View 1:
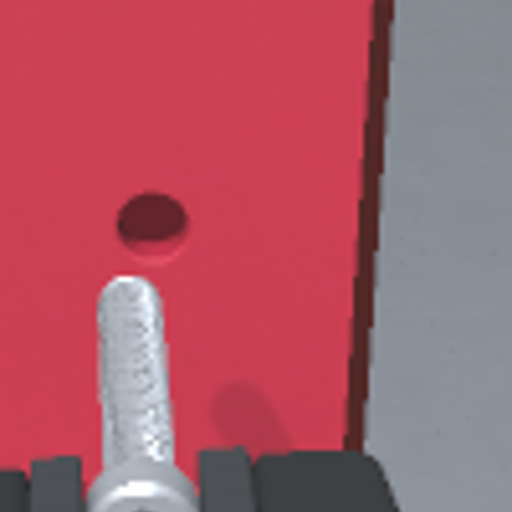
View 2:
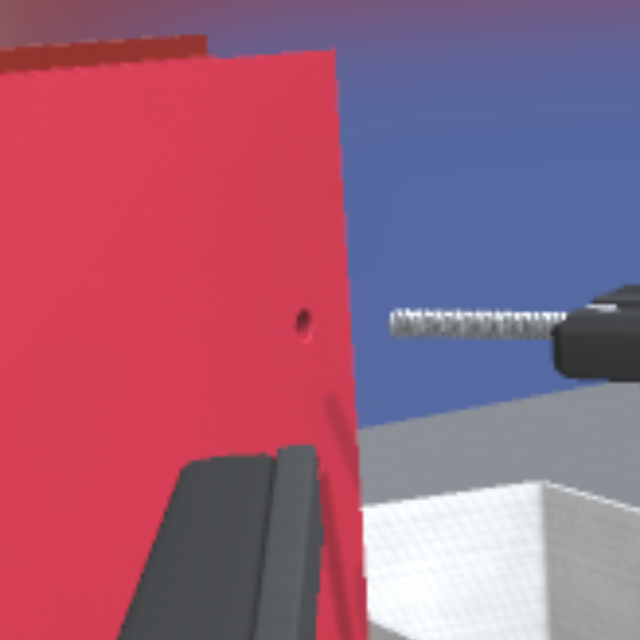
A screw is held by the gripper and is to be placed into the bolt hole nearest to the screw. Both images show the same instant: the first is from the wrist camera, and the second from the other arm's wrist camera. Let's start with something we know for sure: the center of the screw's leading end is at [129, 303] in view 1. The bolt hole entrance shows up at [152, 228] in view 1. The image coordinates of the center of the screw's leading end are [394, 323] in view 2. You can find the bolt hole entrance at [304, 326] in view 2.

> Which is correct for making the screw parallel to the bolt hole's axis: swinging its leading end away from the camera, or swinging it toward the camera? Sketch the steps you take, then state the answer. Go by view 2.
Leading end at [394, 323]
10 mm back along its center line: [480, 325]
If it were straight, that would be at [479, 324]
The difference has a component of 1.6 px away from the camera
At about 4.38 px/mm, that's 1.6 / 4.38 = 0.4 mm
Its back end leans asin(0.4 / 10) = 2° that way, so its leading end points toward the camera
Final answer: Away
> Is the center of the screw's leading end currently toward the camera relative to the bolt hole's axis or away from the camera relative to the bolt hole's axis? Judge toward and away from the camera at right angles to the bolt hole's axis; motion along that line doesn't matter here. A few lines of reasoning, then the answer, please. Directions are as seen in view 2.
View 2: leading end at [394, 323], bolt hole at [304, 326]
View 1: leading end at [129, 303], bolt hole at [152, 228]
Let g be the gap along the axis, d the offset away from view 2's camera, and s the offset downward in view 2
s ≈ -0.4 mm
In view 2 it looks 9.5 mm out along the axis: 0.86 g + 0.51 d = 9.5
In view 1 it looks -1.0 mm across the axis (right is positive): 0.99 d - 0.17 s = -1.0
Solving: g = 11.7 mm, d = -1.1 mm
Final answer: Toward
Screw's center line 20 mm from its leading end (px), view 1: [140, 486]
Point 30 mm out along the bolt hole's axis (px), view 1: [148, 479]
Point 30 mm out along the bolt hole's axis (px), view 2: [557, 329]
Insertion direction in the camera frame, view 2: [-0.85, 0.00, 0.52]
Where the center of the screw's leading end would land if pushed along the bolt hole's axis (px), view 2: [299, 322]
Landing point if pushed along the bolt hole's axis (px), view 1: [132, 217]
